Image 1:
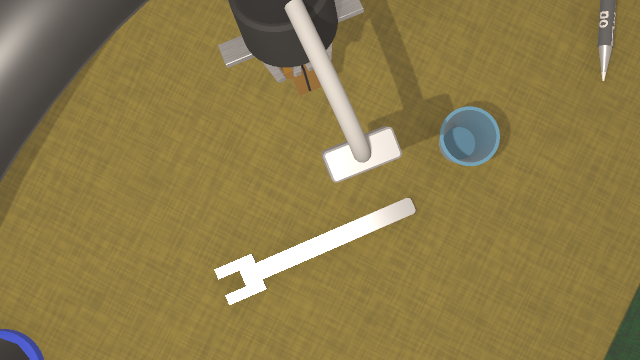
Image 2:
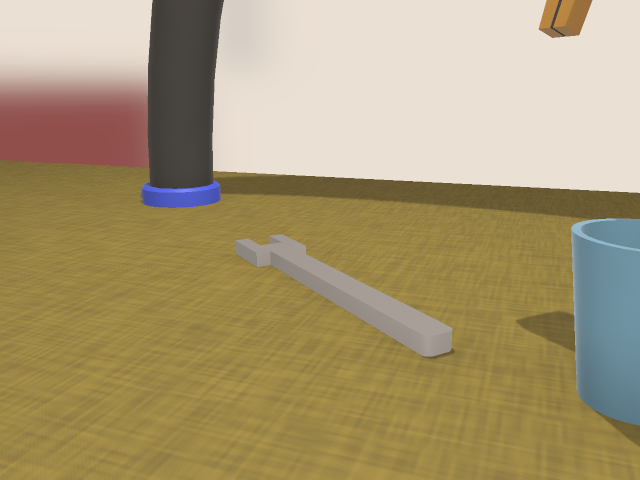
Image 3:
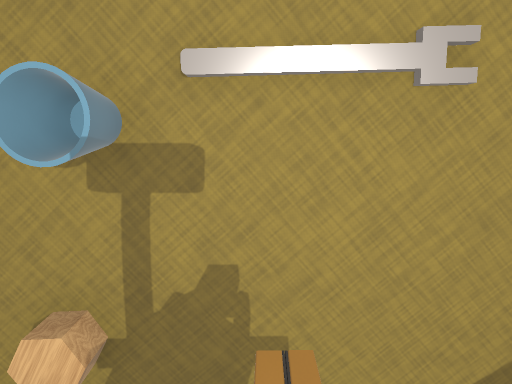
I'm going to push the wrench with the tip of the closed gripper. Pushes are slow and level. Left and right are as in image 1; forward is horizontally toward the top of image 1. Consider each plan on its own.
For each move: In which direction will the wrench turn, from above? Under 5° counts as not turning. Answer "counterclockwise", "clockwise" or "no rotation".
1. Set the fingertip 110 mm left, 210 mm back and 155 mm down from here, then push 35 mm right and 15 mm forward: no rotation
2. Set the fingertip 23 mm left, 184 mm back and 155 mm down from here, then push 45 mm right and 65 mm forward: no rotation
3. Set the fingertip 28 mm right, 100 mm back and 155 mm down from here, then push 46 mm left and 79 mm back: no rotation
